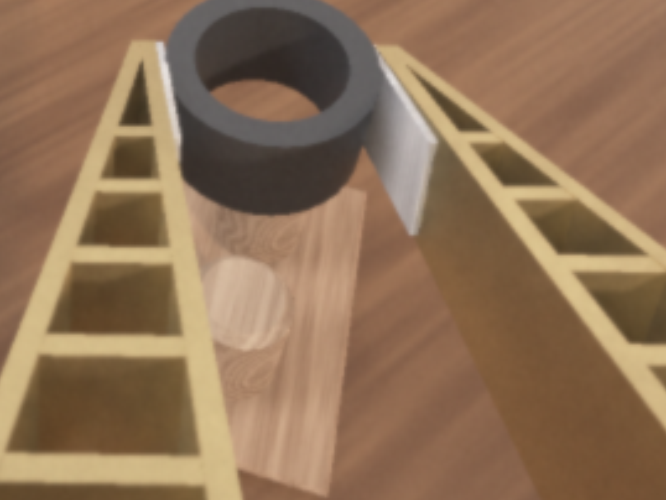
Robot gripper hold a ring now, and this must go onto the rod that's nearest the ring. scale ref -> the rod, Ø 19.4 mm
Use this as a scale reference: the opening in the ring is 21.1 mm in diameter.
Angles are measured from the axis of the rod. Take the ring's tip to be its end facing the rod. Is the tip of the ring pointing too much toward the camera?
No
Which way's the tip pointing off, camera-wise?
Away from the camera.
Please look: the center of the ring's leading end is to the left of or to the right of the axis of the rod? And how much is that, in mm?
Left, 3.7 mm
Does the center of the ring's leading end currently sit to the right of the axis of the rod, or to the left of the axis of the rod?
Left
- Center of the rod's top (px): (242, 295)
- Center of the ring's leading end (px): (259, 133)
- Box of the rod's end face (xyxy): [201, 258, 285, 333]
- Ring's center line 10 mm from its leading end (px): (266, 90)
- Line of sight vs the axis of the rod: 32 degrees
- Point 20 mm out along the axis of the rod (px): (259, 232)
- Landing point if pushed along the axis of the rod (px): (222, 290)
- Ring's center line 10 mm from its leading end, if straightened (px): (270, 88)
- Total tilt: 4 degrees
